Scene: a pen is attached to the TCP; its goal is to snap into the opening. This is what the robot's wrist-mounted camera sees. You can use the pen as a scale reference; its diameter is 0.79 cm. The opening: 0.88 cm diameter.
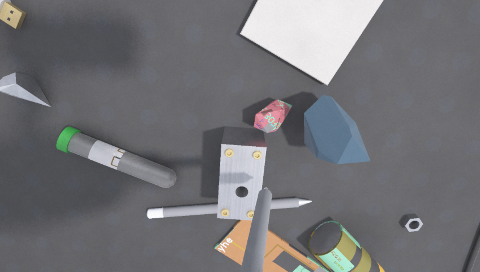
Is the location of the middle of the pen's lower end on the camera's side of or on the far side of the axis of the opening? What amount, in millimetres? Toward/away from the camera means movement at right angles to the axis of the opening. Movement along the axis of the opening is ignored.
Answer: Camera's side, 12.4 mm

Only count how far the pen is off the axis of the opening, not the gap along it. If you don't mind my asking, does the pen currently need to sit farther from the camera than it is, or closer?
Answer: farther

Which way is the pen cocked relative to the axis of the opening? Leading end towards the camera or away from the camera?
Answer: Away

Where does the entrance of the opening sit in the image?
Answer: (241, 191)

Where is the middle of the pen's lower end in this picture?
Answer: (266, 187)

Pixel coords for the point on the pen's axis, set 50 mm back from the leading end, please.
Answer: (258, 231)

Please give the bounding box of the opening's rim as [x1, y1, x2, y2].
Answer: [235, 186, 248, 197]

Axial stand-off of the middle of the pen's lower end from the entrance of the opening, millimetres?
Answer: 17.8 mm

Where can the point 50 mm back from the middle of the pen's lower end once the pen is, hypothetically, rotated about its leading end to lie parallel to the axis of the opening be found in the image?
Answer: (274, 243)

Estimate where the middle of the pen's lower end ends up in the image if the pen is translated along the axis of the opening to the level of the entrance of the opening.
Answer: (264, 174)

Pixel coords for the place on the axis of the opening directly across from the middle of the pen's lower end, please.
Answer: (241, 206)
